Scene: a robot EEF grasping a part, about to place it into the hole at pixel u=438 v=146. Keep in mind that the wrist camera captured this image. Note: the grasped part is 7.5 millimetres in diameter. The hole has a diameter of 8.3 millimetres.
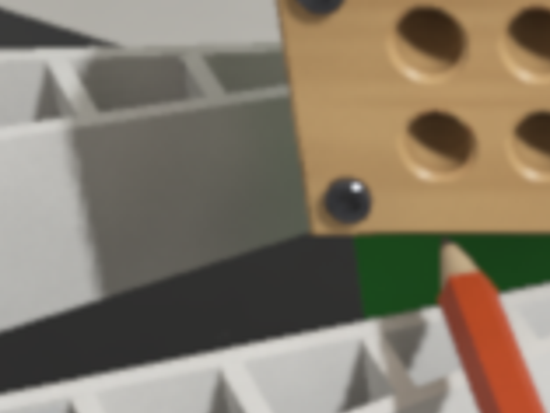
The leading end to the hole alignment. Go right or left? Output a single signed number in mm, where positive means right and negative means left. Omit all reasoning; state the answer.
-2
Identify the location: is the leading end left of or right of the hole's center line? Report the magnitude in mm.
Right, 2 mm
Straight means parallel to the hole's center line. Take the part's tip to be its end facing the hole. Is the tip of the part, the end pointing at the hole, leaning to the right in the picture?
No
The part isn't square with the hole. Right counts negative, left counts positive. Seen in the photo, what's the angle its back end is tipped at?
-13°
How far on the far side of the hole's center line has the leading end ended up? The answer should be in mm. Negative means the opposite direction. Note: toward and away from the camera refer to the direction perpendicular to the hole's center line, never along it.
13
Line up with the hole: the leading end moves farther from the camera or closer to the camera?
Closer
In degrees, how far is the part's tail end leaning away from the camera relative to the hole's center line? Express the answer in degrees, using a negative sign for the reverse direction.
-4
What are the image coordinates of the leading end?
[445, 238]
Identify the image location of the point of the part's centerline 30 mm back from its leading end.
[493, 362]
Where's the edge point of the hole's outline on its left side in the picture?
[404, 141]
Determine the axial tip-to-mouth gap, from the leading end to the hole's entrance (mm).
0 mm
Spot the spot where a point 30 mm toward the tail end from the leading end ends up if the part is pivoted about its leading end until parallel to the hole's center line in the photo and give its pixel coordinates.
[435, 373]
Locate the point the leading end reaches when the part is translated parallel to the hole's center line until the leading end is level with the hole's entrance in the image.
[445, 237]
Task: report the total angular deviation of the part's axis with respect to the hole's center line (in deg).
13°
